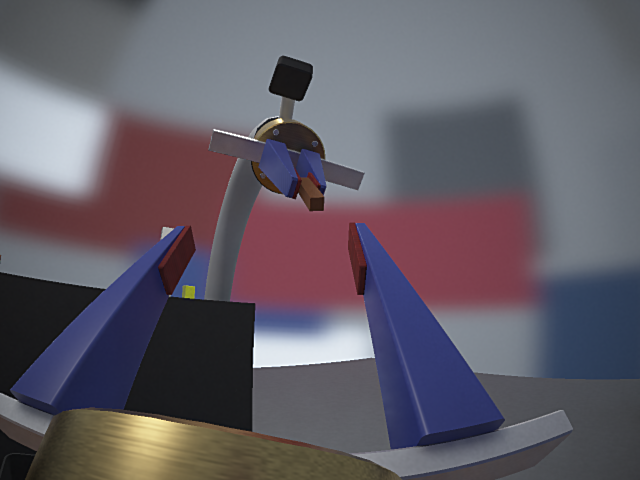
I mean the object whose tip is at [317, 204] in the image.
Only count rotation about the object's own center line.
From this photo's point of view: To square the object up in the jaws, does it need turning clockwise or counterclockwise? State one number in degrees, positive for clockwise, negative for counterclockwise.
15.6
